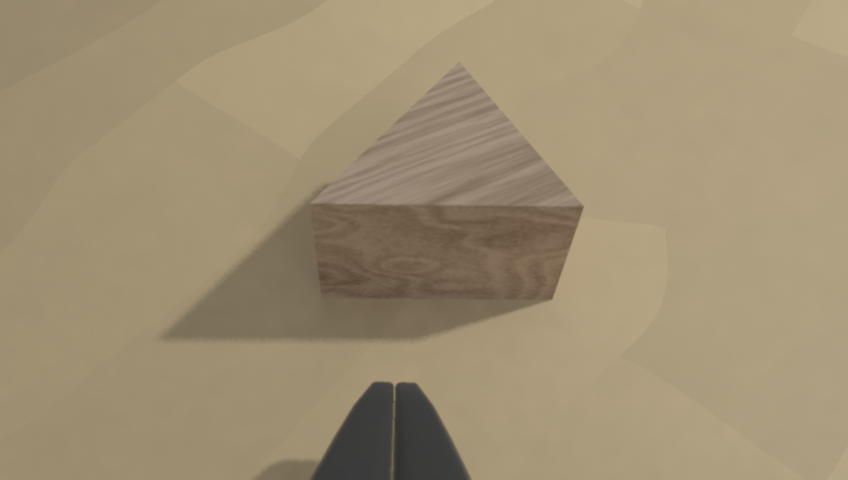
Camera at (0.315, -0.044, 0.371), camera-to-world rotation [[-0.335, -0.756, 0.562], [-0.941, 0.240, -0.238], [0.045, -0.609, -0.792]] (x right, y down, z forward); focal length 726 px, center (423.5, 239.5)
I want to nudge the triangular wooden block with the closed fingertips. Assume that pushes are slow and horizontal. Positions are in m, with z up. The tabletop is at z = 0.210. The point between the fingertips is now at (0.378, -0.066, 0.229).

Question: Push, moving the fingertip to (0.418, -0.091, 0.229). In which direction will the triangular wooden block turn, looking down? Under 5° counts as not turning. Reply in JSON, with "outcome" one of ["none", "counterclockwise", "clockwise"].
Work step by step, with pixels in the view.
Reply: The push goes from (394, 400) to (438, 231).
In the view, it goes mostly up.
The center of mass is at (446, 204).
The push's line passes through the center of mass.
Pushing up, through the center of mass, slides it with almost no turn.
Answer: {"outcome": "none"}
